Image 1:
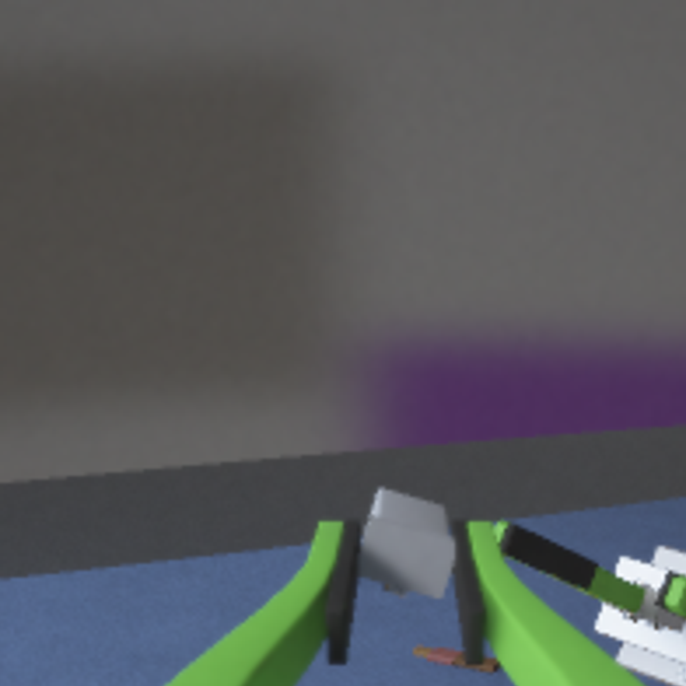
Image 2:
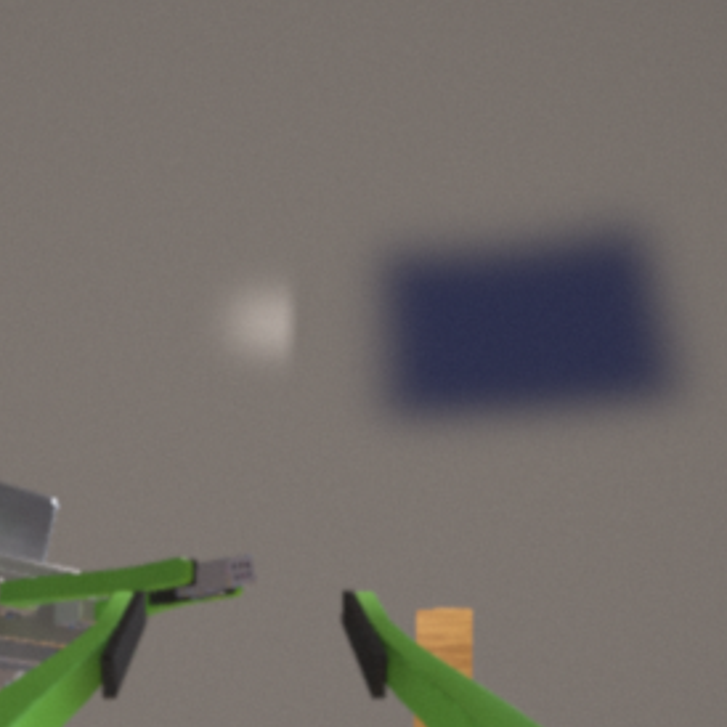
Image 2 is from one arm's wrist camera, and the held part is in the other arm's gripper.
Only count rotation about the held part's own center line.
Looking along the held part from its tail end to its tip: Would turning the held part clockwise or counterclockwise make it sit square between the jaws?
counterclockwise
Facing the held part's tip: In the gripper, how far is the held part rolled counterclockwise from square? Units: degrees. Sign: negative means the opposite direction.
17
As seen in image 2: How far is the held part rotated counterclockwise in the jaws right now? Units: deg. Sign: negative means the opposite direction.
17
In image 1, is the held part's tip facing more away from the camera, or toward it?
away
